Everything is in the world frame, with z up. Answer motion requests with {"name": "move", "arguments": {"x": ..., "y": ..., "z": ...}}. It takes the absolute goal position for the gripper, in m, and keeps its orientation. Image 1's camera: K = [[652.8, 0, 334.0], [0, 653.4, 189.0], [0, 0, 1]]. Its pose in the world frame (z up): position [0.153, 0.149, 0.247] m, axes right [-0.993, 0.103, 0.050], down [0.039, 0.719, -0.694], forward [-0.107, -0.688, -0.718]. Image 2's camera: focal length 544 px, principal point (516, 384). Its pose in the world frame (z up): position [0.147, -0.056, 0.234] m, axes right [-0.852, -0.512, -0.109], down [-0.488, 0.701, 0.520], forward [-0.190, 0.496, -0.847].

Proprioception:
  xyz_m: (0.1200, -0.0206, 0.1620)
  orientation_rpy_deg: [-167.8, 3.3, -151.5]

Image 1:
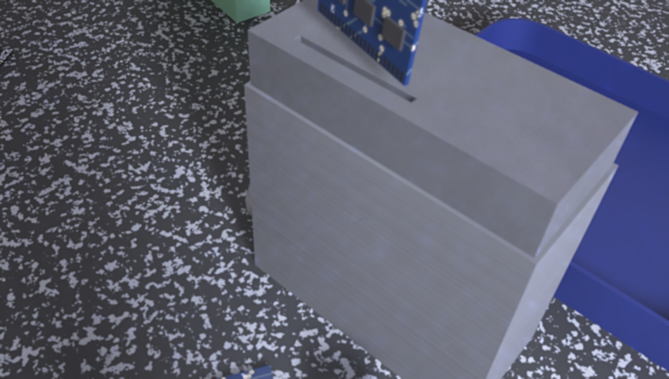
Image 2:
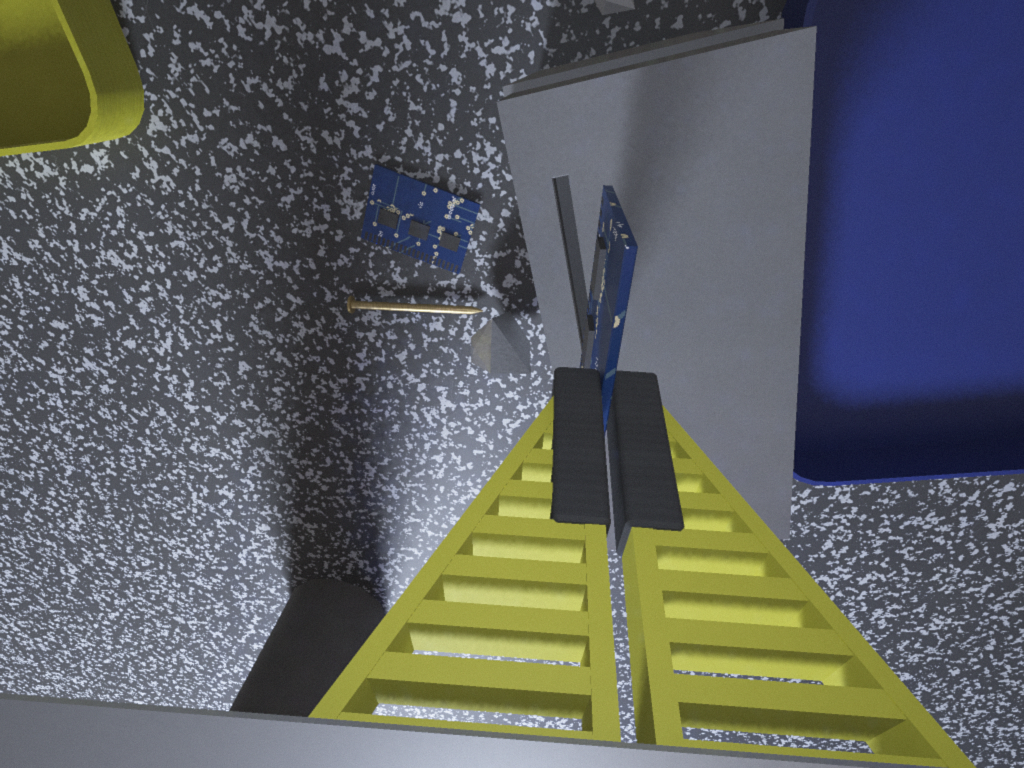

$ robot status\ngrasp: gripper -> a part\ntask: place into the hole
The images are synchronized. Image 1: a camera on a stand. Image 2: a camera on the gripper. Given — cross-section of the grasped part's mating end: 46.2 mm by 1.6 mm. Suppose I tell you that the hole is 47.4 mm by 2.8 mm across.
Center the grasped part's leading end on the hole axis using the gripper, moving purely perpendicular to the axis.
{"name": "move", "arguments": {"x": 0.1218, "y": -0.0192, "z": 0.1620}}
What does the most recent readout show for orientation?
[-167.8, 3.3, -151.5]
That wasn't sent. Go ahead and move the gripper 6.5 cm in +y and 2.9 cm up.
{"name": "move", "arguments": {"x": 0.1200, "y": 0.0444, "z": 0.1910}}
